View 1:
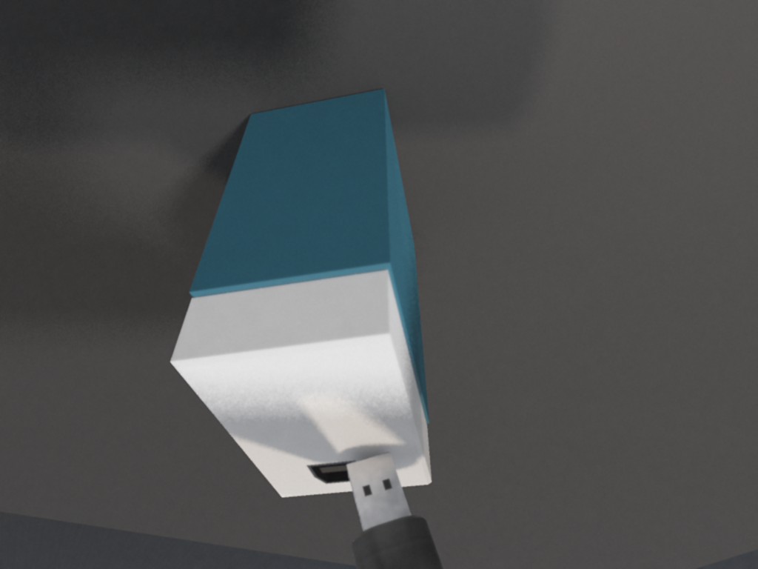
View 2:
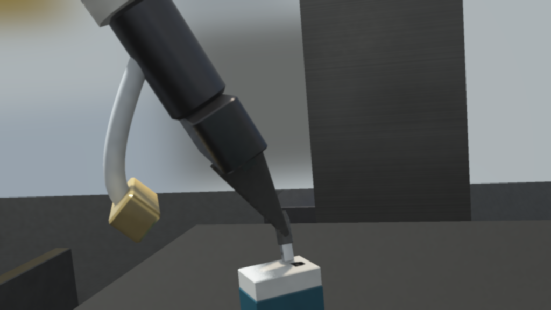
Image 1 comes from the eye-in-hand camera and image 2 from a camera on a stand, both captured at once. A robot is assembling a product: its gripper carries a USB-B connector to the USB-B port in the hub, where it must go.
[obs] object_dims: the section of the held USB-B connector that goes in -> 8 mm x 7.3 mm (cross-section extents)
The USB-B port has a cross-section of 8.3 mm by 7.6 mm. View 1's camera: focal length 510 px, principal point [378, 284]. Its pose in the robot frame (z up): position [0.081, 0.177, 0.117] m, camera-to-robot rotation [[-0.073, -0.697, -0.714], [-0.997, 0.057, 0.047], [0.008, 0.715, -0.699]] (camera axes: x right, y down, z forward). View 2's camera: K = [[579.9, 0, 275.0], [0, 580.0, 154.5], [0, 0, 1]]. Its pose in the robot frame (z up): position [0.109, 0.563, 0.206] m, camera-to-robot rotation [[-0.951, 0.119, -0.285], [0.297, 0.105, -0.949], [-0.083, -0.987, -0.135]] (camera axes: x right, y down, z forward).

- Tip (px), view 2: [288, 260]
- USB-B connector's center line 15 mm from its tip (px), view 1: [394, 550]
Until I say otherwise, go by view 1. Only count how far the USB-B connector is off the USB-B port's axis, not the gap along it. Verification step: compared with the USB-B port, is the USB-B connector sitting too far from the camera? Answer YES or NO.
NO
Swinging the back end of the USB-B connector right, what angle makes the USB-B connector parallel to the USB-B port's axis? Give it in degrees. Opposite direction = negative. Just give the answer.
-16.1
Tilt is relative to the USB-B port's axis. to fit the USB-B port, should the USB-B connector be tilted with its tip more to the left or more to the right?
right
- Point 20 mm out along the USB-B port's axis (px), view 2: [296, 236]
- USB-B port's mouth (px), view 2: [298, 264]
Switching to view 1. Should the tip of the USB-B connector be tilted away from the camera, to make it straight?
No
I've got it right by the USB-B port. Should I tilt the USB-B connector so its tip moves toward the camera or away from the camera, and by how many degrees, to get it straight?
Tip toward the camera, 2.3°
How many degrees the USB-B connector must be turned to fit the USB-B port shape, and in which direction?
9.4° counterclockwise
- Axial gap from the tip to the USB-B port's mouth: 1 mm
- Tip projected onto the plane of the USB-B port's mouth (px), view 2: [288, 262]
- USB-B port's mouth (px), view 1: [336, 472]
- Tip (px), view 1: [369, 466]
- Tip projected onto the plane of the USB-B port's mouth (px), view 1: [369, 460]
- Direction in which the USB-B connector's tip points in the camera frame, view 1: [-0.29, -0.67, 0.69]
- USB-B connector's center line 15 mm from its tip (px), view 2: [284, 239]
